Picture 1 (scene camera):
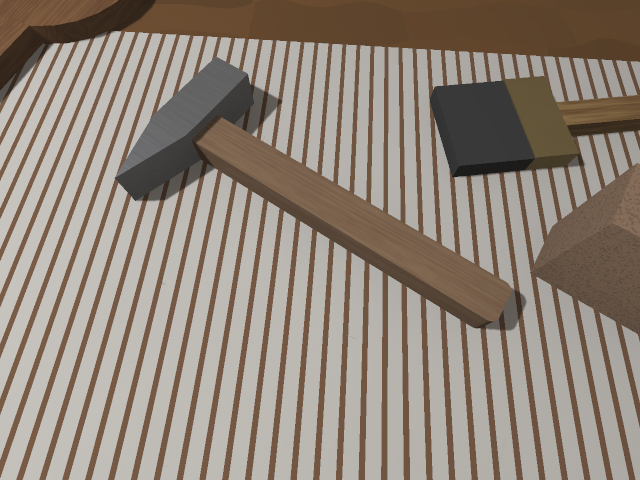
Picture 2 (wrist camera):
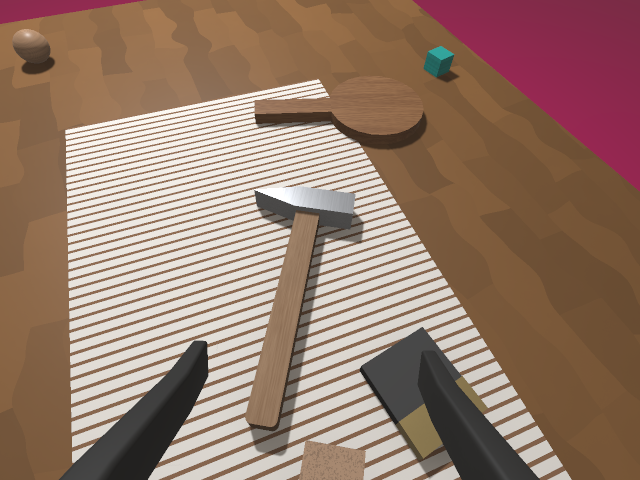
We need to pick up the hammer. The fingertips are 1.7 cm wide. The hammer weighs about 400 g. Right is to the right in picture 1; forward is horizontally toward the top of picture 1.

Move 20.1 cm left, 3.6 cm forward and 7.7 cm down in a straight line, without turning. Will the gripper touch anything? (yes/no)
no
